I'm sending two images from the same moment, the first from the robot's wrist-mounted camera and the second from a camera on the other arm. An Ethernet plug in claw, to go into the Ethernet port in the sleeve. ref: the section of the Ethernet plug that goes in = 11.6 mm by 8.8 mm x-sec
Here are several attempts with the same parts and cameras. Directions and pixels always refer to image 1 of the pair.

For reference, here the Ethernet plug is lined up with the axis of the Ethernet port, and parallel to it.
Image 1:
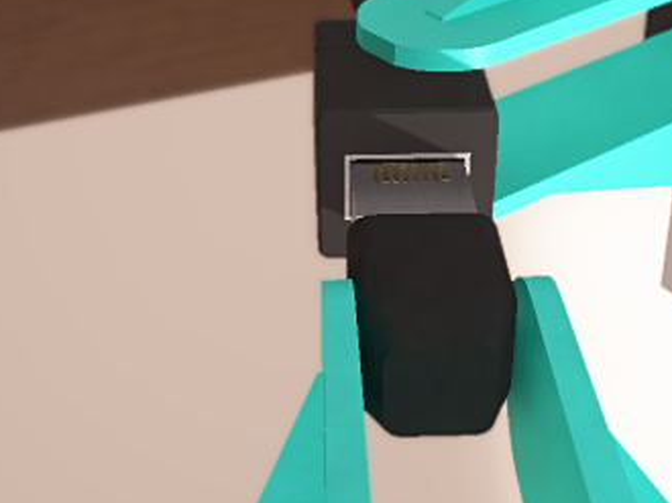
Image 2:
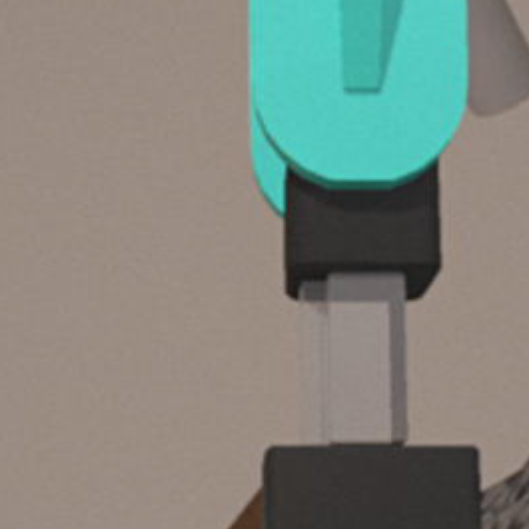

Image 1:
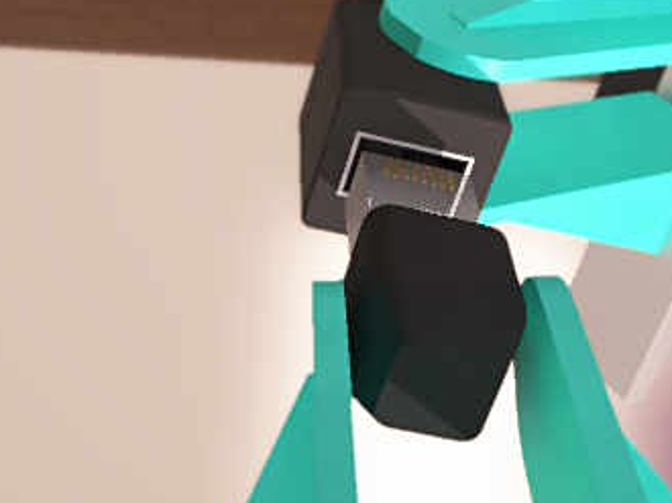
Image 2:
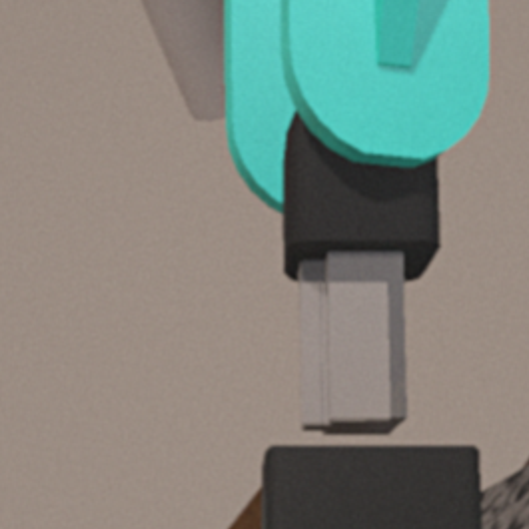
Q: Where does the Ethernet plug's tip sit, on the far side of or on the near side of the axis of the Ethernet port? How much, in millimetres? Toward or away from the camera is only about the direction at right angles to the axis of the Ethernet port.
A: 0 mm

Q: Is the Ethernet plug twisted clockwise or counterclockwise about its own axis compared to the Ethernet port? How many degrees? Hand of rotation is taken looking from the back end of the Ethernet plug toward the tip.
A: 0.0°

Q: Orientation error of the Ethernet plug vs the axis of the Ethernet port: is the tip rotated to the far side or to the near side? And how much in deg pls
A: near side, 0.2°

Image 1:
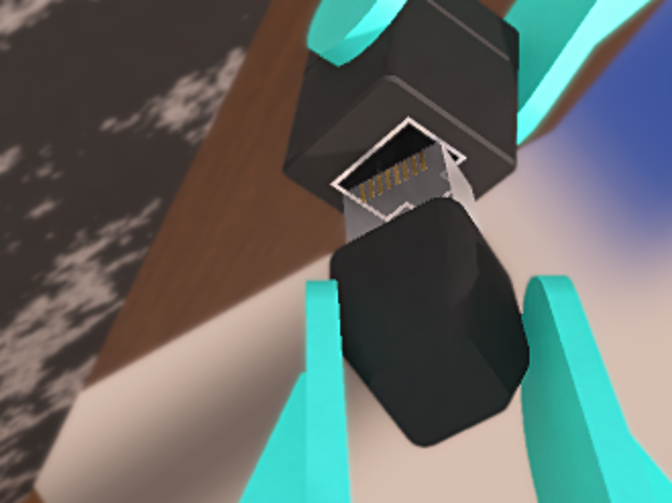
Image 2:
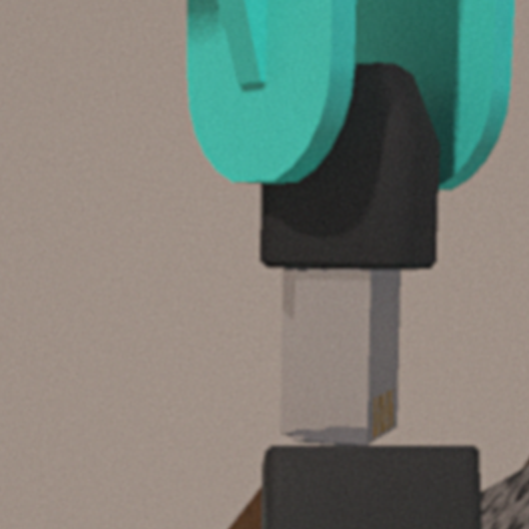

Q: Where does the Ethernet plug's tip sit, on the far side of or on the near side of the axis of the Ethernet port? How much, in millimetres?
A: far side, 1 mm

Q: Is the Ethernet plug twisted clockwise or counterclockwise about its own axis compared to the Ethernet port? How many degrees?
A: clockwise, 20.0°

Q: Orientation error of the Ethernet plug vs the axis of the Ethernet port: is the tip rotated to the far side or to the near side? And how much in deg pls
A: far side, 12.8°
